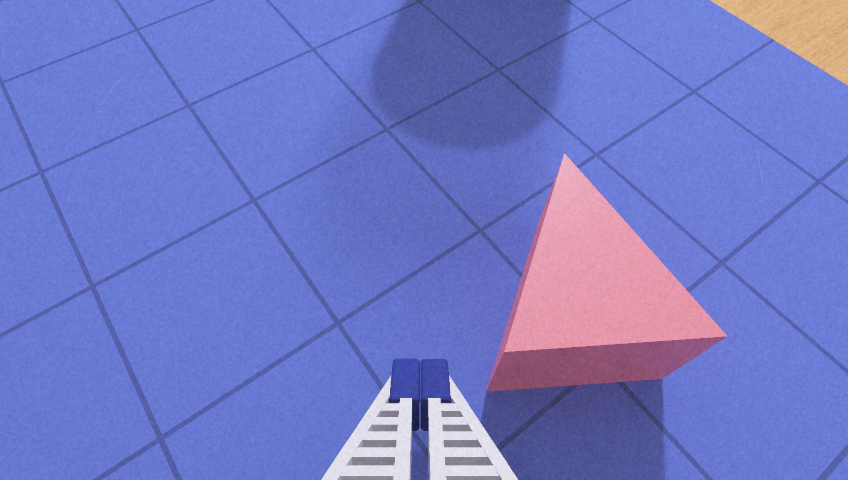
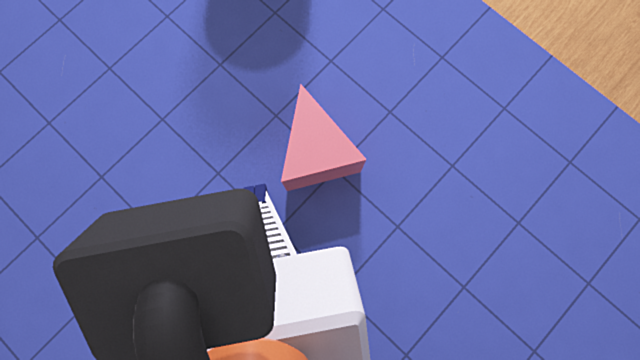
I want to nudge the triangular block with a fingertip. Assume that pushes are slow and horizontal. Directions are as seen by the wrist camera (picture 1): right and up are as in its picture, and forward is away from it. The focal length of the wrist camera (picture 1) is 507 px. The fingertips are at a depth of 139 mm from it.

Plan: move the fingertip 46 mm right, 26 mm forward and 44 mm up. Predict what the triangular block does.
It slides, and turns clockwise by about 30° (seen from above).

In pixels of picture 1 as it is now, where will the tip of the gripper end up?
(561, 215)

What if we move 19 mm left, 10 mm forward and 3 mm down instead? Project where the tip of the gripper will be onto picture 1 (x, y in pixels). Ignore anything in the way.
(355, 374)

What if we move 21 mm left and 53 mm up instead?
(343, 180)
